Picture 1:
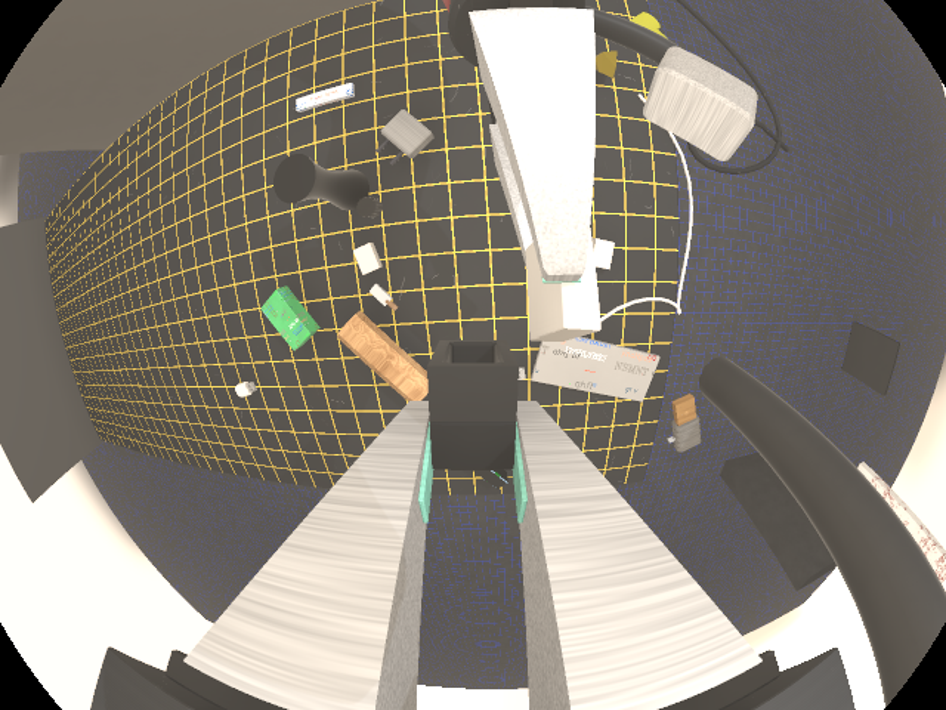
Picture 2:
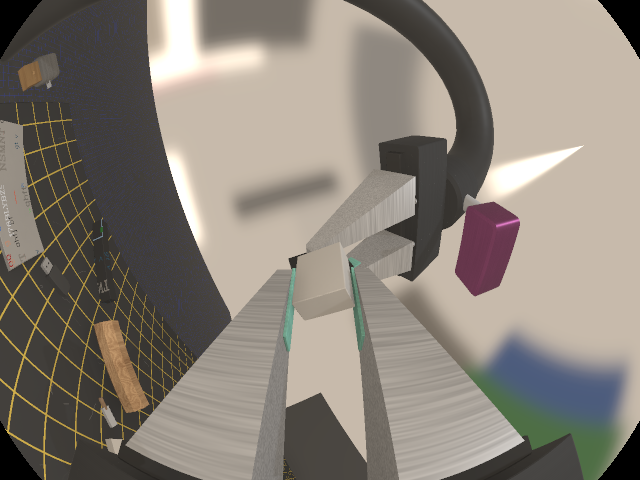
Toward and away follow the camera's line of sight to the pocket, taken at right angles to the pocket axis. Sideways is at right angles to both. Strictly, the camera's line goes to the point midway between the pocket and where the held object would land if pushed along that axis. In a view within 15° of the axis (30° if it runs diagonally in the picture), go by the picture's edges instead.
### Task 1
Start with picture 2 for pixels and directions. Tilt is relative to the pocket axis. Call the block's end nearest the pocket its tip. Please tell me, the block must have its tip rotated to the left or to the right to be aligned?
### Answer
To the left.

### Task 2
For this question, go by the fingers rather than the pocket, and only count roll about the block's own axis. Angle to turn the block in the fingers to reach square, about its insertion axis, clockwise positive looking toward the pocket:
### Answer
+22°

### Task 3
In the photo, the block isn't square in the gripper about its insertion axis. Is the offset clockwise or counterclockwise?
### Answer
Counterclockwise

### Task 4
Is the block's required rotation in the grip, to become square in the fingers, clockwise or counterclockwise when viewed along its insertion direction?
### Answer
Clockwise

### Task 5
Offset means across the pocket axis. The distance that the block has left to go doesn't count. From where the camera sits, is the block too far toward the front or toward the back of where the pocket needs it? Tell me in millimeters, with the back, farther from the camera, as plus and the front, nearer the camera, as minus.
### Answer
-22 mm

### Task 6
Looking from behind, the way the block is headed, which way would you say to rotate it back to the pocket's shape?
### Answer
Clockwise.

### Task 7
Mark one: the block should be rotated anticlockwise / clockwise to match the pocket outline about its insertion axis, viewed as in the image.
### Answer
clockwise

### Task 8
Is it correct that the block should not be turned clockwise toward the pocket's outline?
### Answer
No
